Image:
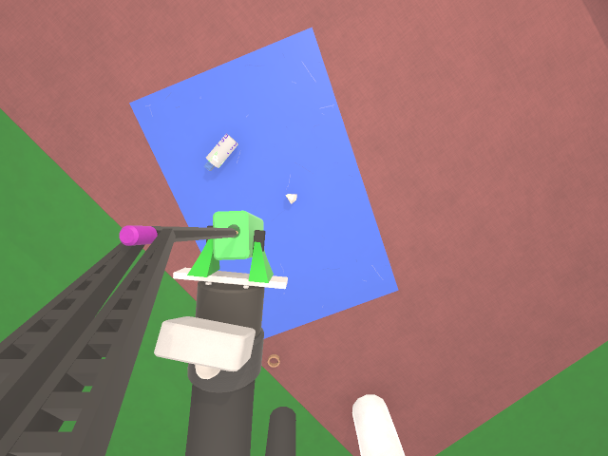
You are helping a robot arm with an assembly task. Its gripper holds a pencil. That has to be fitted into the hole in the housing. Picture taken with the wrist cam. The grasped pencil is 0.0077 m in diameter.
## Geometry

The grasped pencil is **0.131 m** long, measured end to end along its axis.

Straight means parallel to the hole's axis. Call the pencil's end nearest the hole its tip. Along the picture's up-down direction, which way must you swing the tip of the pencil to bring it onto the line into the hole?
Downward
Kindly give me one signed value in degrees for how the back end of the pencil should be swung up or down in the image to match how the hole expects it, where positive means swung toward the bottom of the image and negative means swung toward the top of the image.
-3°
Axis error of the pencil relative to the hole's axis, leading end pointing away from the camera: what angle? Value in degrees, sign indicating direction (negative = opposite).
-2
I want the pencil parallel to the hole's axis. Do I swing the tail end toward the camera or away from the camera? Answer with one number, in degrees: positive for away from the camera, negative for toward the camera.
-2
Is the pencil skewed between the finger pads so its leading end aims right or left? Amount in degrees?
right, 3 degrees
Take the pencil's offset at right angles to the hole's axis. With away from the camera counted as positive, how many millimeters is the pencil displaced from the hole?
-4 mm
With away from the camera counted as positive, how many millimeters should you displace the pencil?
4 mm
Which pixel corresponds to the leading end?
(238, 232)
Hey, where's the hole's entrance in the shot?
(233, 231)
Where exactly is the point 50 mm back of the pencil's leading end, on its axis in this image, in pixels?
(215, 233)
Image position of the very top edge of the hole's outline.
(234, 224)
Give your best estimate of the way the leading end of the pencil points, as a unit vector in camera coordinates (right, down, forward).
[0.06, 0.01, 1.00]
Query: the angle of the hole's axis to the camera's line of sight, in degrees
17 degrees
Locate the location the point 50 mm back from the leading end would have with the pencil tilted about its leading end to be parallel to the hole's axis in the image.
(218, 229)
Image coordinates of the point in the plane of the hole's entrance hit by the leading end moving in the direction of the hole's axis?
(238, 232)
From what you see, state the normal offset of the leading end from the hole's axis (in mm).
4 mm
